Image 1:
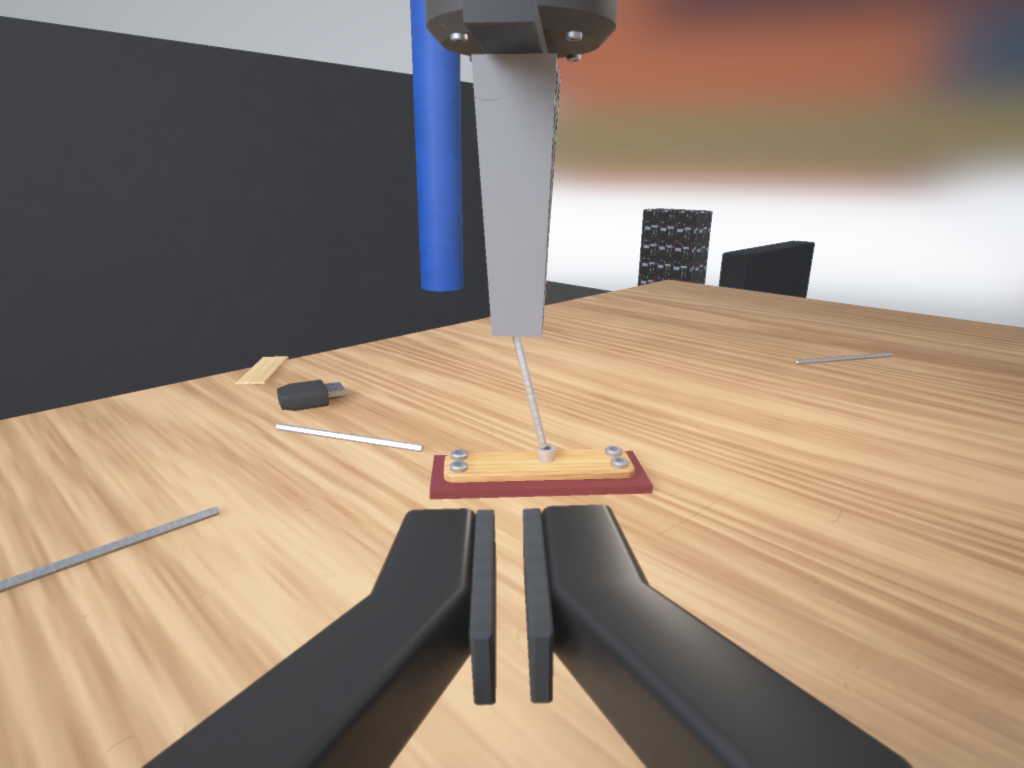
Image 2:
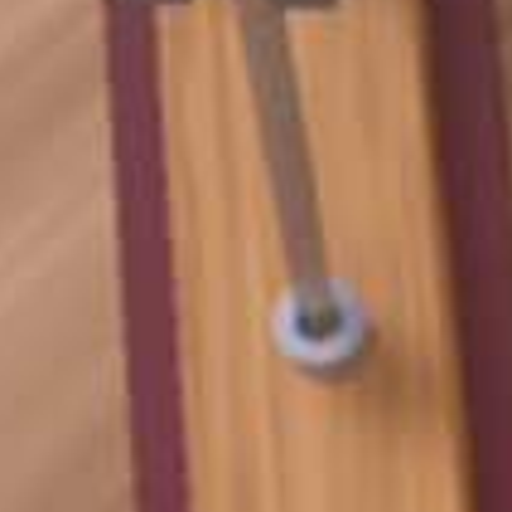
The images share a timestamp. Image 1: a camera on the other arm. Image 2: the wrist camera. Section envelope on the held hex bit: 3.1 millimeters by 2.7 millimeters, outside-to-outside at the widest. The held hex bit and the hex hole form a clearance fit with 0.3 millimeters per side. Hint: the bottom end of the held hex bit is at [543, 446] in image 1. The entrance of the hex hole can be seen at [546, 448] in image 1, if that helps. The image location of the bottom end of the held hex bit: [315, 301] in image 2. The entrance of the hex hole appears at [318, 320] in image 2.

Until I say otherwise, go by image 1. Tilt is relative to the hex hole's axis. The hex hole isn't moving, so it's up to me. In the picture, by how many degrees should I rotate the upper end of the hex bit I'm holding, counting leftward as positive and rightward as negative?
-15°
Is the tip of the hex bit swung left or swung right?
It's swung right.
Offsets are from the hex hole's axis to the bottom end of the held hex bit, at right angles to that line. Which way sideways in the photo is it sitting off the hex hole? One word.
left
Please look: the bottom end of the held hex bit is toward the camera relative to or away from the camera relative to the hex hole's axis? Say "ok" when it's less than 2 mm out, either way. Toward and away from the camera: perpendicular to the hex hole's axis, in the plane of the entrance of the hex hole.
ok
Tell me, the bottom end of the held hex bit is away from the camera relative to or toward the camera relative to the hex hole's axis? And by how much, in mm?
0 mm
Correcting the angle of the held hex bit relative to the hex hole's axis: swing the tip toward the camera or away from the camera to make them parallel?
Away
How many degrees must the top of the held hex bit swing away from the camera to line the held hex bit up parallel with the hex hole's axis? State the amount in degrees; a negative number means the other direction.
-6
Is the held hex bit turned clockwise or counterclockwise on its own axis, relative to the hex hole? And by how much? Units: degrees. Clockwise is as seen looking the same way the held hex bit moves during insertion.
Unclear from this view: probably between 20° clockwise and 9° counterclockwise. I'd look again from closer, or from another side.
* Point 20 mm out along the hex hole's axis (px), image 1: [548, 398]
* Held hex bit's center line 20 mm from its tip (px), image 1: [531, 396]
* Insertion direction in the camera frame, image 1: [-0.01, 0.95, 0.32]
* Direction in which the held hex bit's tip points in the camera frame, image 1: [0.24, 0.95, 0.20]
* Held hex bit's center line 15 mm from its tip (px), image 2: [290, 171]
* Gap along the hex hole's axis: 0 mm
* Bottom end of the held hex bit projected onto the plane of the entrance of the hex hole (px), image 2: [316, 303]
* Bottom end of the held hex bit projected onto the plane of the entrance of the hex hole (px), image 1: [543, 448]
